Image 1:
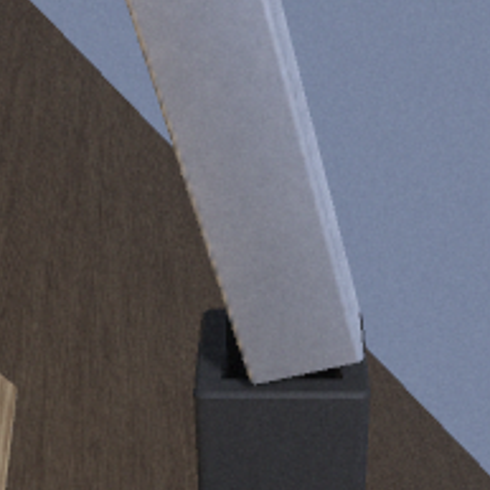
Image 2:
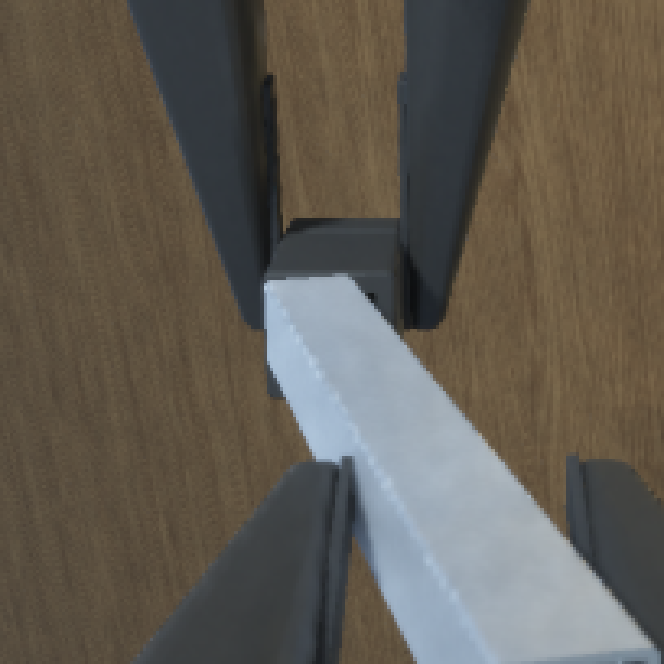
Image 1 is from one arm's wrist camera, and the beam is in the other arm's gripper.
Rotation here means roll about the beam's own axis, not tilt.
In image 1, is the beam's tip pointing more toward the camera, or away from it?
Away
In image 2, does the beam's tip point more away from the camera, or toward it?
Away
